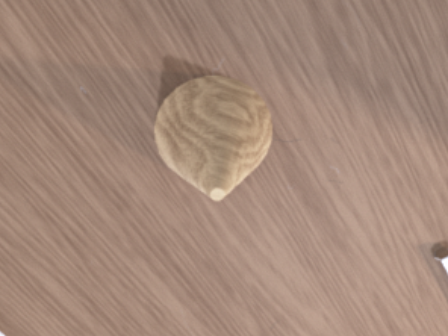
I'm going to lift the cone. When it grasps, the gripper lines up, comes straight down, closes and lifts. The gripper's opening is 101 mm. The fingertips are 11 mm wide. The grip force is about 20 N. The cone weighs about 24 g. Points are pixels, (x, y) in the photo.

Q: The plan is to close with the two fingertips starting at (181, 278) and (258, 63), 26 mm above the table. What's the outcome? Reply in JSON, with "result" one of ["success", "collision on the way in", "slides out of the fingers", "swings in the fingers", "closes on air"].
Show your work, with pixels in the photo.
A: Way in: clear.
The fingers overlap it by 27 mm from their tips.
Width at the pads: 27 mm
Once gripped, the pads press on it about 25° from head-on.
Weight: about 24 g
Center of mass: (214, 147), 3 mm horizontally from the middle of where it's gripped
The pads can hold that.
Answer: {"result": "success"}
